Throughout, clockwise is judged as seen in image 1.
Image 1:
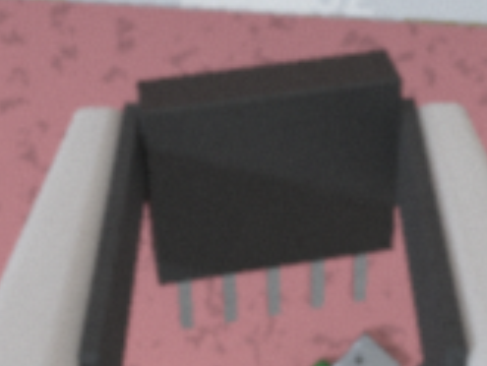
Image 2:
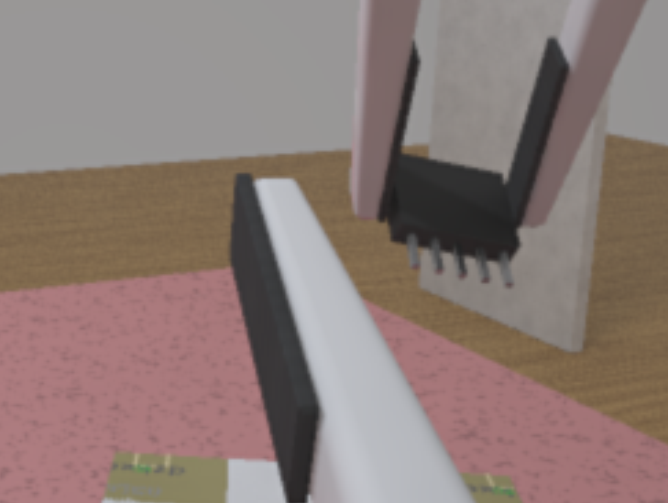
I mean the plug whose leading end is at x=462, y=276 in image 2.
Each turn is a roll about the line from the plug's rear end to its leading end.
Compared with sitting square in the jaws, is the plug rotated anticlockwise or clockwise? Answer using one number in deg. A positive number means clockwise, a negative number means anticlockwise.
-12
